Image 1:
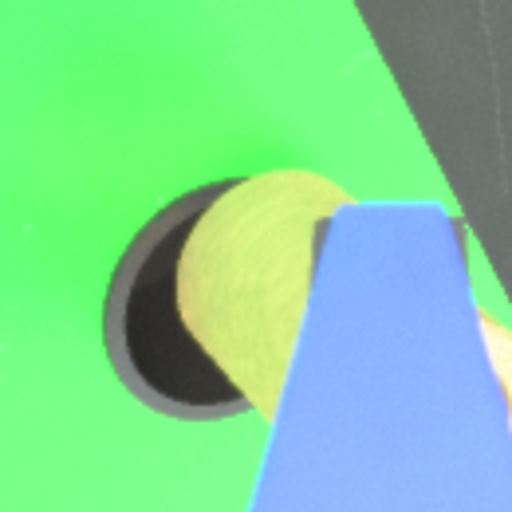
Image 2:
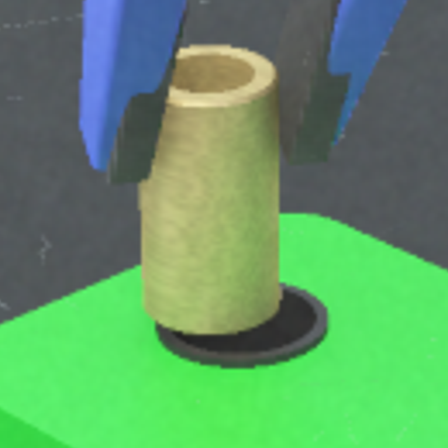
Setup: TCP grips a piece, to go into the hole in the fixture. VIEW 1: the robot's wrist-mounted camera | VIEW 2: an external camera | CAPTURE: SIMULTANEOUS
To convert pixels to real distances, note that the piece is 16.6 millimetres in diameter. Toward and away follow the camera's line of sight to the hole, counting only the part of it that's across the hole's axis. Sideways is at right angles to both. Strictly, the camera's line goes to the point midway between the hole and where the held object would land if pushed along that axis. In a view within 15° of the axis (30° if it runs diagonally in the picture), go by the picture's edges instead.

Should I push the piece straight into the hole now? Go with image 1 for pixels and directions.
Not yet. Shift the piece 4.5 mm down in the image. Then push it straight in.

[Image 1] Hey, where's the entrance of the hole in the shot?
(228, 302)

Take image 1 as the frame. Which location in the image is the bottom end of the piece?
(272, 265)

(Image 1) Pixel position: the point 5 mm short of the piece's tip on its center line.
(297, 290)

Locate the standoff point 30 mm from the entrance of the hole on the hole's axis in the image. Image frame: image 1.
(400, 467)

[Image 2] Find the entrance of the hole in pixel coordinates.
(242, 318)

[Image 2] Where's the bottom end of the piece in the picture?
(211, 301)

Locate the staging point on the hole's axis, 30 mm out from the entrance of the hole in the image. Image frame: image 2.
(234, 90)

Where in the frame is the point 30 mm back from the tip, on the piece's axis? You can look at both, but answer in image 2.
(208, 74)

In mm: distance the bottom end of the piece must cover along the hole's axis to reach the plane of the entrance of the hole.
1.2 mm

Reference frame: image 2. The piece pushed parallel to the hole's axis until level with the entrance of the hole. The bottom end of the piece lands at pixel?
(211, 309)

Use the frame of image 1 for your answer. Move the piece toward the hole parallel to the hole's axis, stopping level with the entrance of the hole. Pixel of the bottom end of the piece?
(266, 260)

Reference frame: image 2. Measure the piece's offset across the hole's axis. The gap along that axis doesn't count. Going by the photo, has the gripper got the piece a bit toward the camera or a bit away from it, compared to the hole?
A bit away from the camera, 2.6 mm.

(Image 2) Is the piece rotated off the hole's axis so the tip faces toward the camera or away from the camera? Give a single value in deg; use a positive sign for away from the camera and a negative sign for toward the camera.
1.0
